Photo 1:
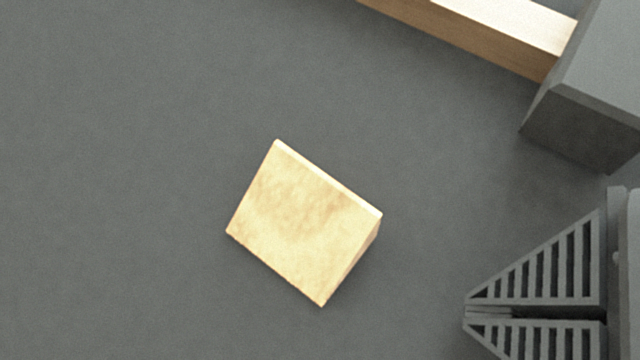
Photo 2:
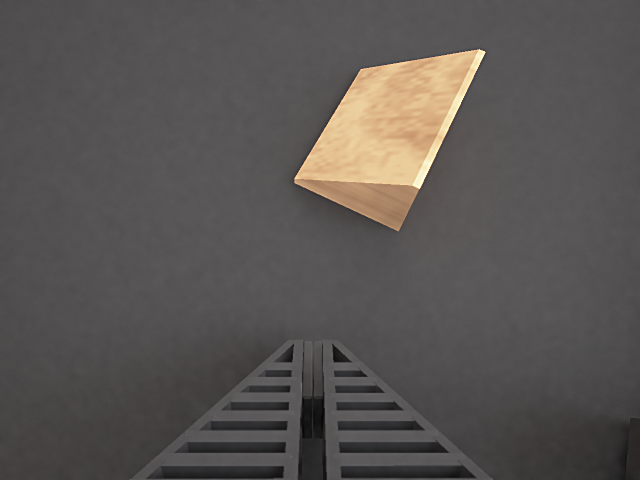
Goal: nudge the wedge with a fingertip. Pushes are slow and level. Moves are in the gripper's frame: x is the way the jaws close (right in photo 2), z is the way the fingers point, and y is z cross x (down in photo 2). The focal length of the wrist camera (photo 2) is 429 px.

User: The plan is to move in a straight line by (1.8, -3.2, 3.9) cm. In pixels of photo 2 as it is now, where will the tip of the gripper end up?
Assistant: (371, 192)

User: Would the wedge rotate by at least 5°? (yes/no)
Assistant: no
